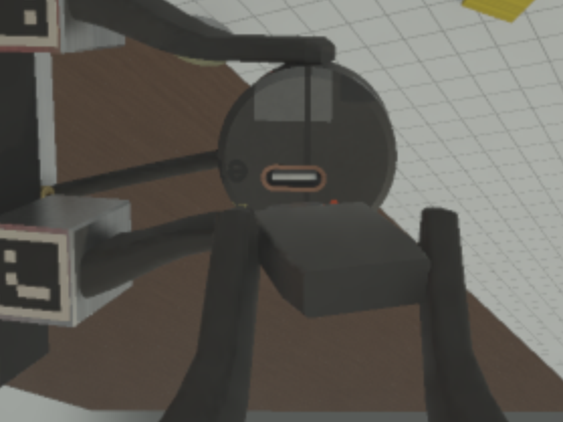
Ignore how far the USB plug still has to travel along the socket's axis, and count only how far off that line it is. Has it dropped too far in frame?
Yes

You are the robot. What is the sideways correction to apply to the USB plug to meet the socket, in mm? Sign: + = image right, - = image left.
-1.1 mm

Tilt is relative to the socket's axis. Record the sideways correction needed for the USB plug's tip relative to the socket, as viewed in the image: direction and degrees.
Right, 18°

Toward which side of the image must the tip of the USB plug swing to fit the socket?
Right

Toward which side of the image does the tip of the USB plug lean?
Left
